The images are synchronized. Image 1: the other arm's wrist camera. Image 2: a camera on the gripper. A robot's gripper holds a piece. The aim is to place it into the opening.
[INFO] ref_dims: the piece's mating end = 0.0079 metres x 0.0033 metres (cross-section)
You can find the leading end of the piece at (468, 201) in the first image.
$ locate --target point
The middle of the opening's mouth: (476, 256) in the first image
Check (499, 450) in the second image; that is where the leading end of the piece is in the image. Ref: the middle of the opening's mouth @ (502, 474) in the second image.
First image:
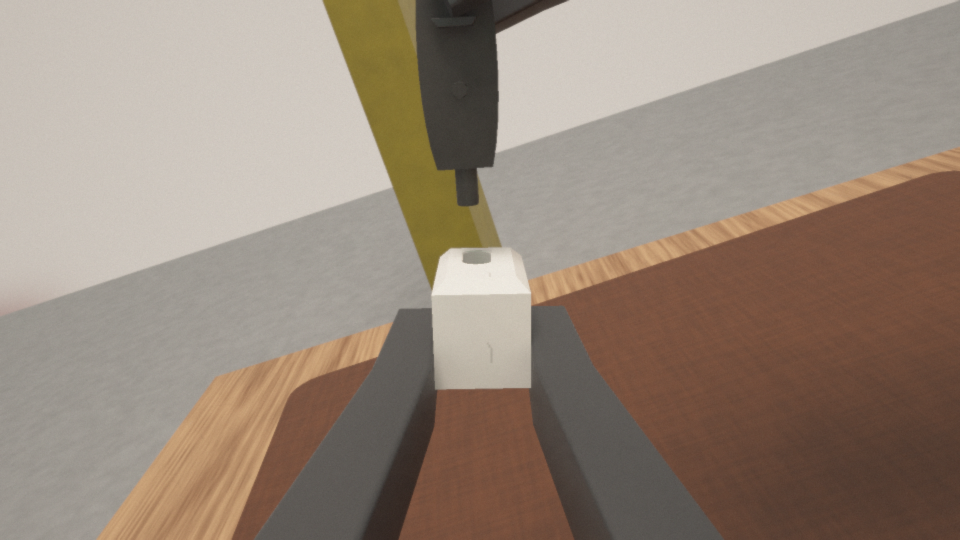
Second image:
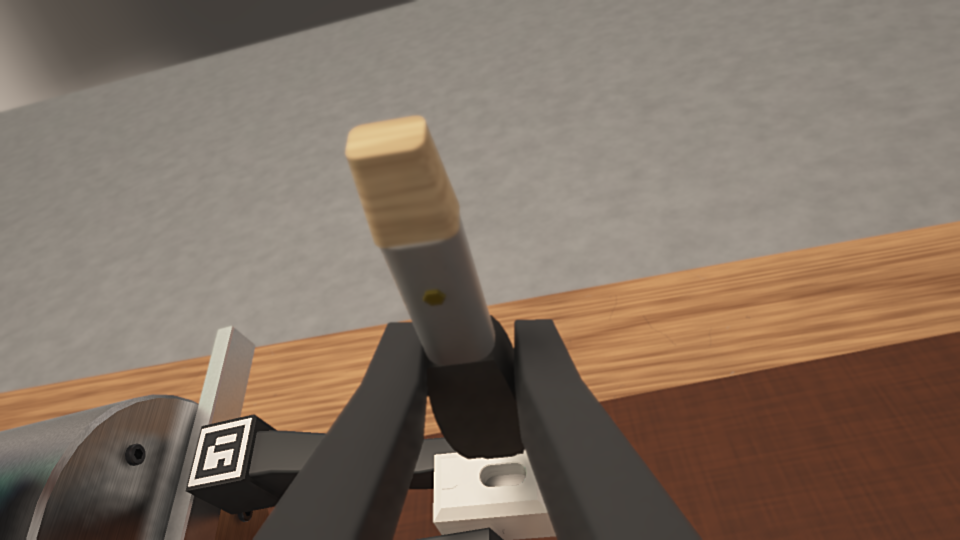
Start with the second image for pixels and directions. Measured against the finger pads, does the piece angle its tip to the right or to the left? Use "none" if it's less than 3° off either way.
right
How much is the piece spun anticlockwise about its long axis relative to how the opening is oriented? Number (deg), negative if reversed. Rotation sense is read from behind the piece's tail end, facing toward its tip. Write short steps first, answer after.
Across its tip, its midline runs from (479, 452) to (520, 447)
Matched to the opening, that would run from (479, 452) to (520, 447)
So it's rolled about 0°
Answer: 0
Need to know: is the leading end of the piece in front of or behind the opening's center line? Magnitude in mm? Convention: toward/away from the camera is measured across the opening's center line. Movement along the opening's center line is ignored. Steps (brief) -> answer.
The second image: tip at (499, 450), opening at (502, 474)
The first image: tip at (468, 201), opening at (476, 256)
Let g be the gap along the axis, d the offset away from the second image's camera, and s the offset to the right in the second image
s ≈ 1.1 mm
In the second image it looks 4.2 mm out along the axis: 0.4 g + 0.92 d - 0.01 s = 4.2
In the first image it looks 8.6 mm out along the axis: 0.97 g - 0.07 d + 0.22 s = 8.6
Solving: g = 8.7 mm, d = 0.8 mm
Answer: 0.8 mm behind
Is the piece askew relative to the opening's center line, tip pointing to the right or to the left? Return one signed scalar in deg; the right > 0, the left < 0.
0
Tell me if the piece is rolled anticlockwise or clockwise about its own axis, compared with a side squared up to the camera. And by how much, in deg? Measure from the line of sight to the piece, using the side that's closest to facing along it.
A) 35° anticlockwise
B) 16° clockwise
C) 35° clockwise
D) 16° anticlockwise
B
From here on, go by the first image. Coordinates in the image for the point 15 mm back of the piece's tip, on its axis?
(461, 103)
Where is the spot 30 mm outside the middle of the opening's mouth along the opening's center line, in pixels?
(473, 57)
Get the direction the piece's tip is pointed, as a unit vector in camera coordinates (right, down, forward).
[0.06, 0.96, 0.26]
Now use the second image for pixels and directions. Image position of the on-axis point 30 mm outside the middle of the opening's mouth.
(475, 402)
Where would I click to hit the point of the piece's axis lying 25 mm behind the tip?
(474, 378)
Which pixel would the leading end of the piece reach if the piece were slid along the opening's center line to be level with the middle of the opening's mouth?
(506, 468)
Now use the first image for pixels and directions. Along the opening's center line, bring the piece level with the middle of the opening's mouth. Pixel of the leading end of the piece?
(469, 255)
